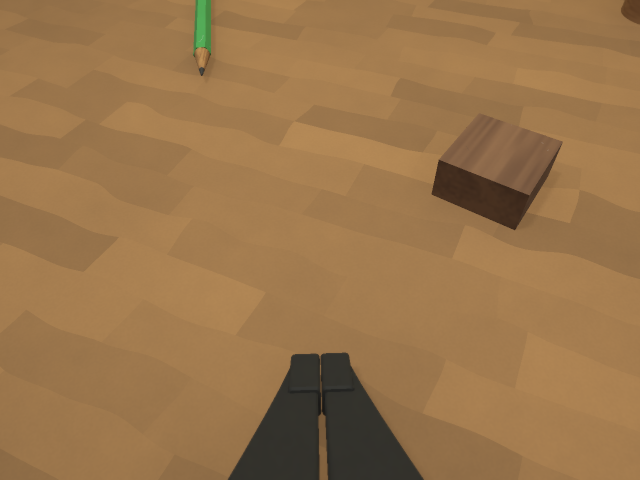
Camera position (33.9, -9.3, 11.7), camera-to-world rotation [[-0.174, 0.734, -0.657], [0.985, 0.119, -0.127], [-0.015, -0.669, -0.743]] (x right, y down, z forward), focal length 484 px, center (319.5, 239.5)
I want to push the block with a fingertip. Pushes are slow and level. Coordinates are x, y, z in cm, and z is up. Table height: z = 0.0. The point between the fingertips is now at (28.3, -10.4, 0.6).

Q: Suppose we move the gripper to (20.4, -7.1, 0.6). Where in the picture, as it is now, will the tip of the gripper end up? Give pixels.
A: (454, 177)

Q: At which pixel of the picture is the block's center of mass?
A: (496, 168)

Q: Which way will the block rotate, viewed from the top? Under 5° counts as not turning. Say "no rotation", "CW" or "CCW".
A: CW
